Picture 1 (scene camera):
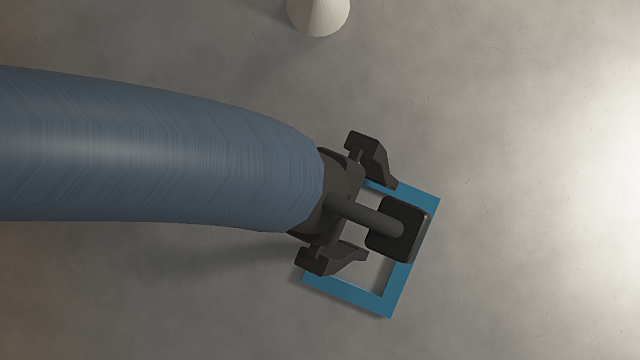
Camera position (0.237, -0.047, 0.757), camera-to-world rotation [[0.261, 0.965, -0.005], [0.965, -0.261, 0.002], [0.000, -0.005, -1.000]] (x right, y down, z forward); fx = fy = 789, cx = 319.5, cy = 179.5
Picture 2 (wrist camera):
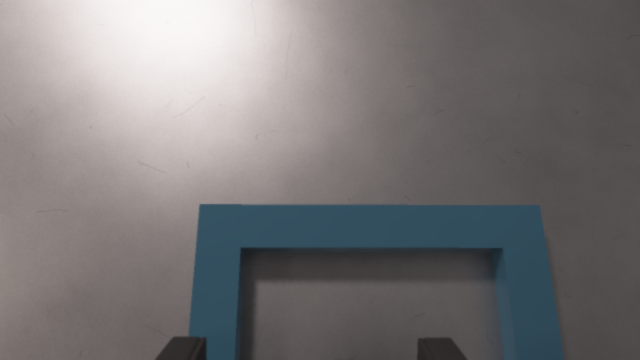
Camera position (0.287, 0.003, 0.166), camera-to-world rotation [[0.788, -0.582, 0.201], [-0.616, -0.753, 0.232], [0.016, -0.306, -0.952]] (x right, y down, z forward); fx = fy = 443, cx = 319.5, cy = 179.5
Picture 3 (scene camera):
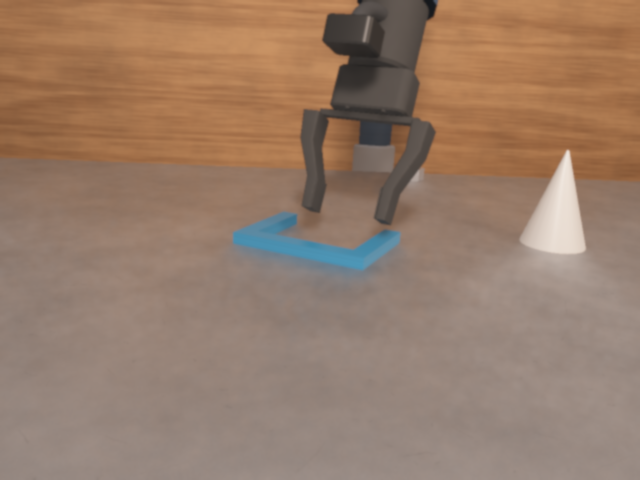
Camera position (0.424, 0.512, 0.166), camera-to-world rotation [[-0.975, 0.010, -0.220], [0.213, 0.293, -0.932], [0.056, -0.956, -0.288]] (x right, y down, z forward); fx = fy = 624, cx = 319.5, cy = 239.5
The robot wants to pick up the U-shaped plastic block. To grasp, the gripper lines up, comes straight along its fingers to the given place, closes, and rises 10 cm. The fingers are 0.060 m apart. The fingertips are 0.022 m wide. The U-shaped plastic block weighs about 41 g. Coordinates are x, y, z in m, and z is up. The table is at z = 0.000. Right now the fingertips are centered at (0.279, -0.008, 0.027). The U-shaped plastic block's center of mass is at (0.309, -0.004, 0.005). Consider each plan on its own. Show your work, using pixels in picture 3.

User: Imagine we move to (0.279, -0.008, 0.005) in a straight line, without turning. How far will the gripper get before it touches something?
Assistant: Path of the gripper's tip: (345, 215) to (344, 239)
Height above the table: 0.027 m to 0.005 m
After 0.013 m, a finger hits the U-shaped plastic block at (382, 237).
Answer: About 0.013 m

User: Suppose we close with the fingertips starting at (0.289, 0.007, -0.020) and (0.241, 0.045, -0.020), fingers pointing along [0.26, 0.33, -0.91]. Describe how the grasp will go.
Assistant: Open fingertips: (335, 272) and (400, 285)
Their height above the table: -0.020 m
Way in: a finger hits the table at (344, 244).
Answer: A finger hits the table on the way in.

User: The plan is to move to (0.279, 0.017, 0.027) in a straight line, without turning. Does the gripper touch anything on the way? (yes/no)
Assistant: Path of the gripper's tip: (345, 215) to (352, 223)
Height above the table: 0.027 m to 0.027 m
Nothing is in the way.
Answer: no

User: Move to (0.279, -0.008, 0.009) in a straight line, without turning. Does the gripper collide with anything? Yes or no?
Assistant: Path of the gripper's tip: (345, 215) to (344, 235)
Height above the table: 0.027 m to 0.009 m
After 0.013 m, a finger hits the U-shaped plastic block at (382, 237).
Answer: Yes

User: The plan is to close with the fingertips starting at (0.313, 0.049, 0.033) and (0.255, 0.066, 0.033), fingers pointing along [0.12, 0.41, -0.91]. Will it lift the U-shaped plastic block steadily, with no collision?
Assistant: Open fingertips: (322, 227) and (398, 233)
Their height above the table: 0.033 m
Way in: clear.
Between the pads: nothing. They close 0.019 m short of it.
Answer: No.

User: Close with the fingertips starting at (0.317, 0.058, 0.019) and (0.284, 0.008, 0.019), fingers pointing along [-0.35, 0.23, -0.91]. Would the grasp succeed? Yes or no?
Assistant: Open fingertips: (318, 248) and (343, 230)
Their height above the table: 0.019 m
Way in: clear.
Between the pads: nothing. They close 0.004 m short of it.
Answer: No
